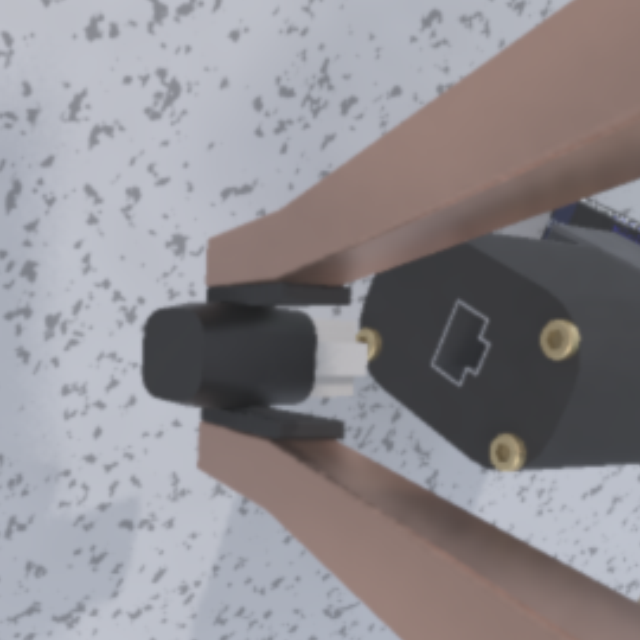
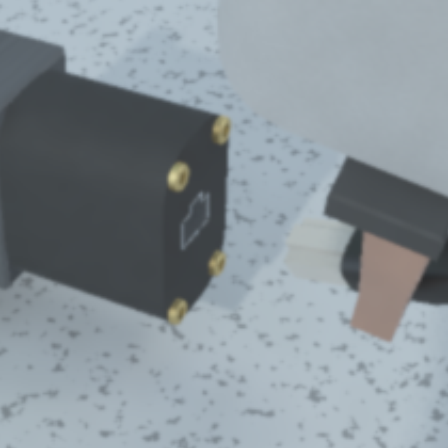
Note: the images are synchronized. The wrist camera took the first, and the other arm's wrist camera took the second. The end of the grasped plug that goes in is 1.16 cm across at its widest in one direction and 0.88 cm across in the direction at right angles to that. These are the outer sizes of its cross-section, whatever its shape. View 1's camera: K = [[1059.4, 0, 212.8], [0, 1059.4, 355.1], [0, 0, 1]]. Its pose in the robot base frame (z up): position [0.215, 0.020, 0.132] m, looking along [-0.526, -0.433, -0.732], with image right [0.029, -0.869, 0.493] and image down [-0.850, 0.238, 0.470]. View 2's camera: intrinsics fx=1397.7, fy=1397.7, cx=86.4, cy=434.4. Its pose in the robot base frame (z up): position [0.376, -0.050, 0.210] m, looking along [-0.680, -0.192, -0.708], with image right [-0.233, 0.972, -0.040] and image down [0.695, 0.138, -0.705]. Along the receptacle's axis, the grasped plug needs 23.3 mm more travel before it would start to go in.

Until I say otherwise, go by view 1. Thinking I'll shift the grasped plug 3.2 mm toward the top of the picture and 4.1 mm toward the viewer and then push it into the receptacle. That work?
Not yet. Tilt the grasped plug's tail end 17° away from the viewer, pivoting on its leading end. Roll it 26° clockwise, as seen from its tail end. Then make that move, and slide it straight in.

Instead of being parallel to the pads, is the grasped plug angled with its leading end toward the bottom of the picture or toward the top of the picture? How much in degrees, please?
0°

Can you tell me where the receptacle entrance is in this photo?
(459, 343)

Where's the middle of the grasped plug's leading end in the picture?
(337, 357)

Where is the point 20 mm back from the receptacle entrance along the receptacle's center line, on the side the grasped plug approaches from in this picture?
(371, 339)

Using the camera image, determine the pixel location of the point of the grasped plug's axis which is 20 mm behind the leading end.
(264, 356)

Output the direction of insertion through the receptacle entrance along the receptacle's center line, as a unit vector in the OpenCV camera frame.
[0.82, 0.02, 0.57]

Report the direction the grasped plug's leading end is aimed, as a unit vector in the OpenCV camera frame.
[0.61, 0.01, 0.79]

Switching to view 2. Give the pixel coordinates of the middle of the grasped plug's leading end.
(299, 247)

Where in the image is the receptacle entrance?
(195, 220)

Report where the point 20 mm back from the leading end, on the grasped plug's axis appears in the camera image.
(378, 259)

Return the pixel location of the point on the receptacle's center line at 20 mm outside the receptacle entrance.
(277, 246)

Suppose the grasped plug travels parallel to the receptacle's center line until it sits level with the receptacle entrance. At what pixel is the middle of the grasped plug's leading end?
(205, 218)

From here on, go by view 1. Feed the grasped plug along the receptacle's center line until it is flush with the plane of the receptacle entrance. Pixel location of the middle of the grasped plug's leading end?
(440, 361)

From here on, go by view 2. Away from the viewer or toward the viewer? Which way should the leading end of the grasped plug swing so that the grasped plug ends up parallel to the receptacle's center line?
toward
